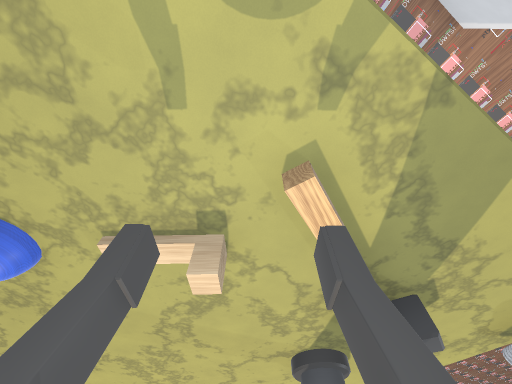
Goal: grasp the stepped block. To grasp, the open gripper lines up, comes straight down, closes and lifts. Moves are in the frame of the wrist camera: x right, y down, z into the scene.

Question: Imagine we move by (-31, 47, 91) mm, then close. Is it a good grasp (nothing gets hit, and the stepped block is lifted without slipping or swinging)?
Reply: Yes.

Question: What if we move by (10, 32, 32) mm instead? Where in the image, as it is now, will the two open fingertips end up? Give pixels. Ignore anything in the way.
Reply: (194, 280) and (318, 281)

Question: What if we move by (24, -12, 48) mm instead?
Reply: (220, 207) and (332, 208)

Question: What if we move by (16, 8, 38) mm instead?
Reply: (204, 239) and (325, 240)

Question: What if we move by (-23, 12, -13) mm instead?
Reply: (88, 273) and (271, 275)

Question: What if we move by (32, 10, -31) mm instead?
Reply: (209, 287) and (431, 289)

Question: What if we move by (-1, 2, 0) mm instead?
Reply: (153, 243) and (313, 244)

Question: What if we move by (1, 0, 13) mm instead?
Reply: (167, 234) and (311, 236)

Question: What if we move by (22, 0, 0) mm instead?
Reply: (201, 239) and (362, 241)
